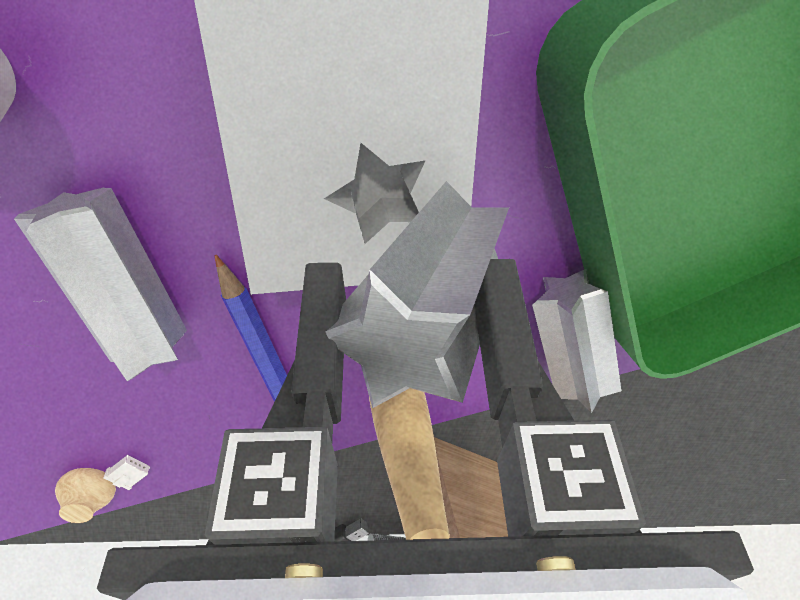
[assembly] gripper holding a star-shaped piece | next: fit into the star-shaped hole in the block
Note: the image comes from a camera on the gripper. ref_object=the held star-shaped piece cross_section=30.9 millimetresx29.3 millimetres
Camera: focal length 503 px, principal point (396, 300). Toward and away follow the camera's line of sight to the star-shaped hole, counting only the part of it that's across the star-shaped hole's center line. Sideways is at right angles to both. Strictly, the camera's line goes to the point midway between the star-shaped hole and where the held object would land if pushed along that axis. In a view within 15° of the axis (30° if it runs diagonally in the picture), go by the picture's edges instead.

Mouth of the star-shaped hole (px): (380, 195)
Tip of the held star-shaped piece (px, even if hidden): (461, 233)
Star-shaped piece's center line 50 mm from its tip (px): (417, 311)
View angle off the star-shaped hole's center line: 23 deg
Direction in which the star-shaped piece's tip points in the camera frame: [0.29, -0.44, 0.85]
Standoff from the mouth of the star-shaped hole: 13.9 mm
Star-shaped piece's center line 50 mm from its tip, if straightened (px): (522, 335)
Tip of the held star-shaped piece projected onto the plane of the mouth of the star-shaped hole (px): (449, 214)
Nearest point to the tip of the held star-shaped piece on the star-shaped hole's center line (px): (386, 213)
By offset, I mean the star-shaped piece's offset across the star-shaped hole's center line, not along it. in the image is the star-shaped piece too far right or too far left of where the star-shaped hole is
too far right
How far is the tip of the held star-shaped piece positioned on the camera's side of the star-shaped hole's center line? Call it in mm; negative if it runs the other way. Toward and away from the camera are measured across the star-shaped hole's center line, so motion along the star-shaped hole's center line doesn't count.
-16.3
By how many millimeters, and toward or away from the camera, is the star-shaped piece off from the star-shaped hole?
16.3 mm away from the camera.
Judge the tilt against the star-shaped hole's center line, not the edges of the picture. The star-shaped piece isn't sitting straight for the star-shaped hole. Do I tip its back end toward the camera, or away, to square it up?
Away
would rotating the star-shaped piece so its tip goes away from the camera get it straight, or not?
no
